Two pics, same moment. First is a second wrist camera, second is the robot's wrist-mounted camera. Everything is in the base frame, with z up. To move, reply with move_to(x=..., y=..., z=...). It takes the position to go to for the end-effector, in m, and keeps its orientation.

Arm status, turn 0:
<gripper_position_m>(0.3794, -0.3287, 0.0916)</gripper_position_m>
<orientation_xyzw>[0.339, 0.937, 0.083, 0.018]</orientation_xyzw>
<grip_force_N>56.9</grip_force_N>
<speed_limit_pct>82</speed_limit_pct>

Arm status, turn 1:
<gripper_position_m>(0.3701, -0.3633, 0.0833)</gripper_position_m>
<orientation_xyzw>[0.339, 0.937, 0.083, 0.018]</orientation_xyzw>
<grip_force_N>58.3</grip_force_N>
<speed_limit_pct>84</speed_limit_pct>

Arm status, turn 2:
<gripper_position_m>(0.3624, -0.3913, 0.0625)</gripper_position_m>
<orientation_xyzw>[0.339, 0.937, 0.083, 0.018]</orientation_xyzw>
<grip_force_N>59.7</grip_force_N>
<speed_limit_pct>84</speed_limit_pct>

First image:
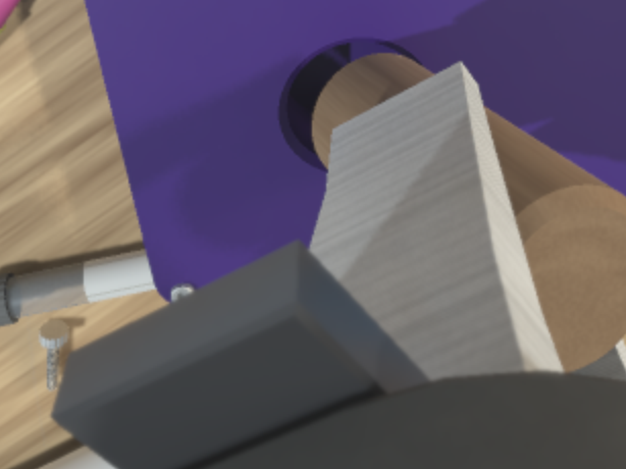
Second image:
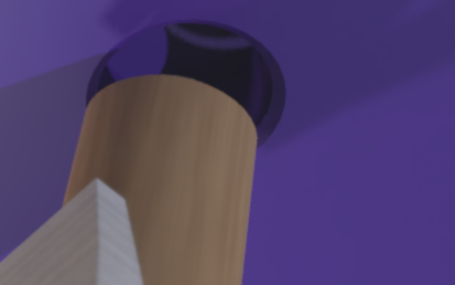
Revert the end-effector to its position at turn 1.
move_to(x=0.3701, y=-0.3633, z=0.0833)
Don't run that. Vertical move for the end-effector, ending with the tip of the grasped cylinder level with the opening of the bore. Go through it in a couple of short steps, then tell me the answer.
Now at (0.3624, -0.3913, 0.0625)
Move by (0.0000, 0.0000, -0.0041)
x: 0.3624 + 0.0000 = 0.3624
y: -0.3913 + 0.0000 = -0.3913
z: 0.0625 - 0.0041 = 0.0584
=> move_to(x=0.3624, y=-0.3913, z=0.0584)
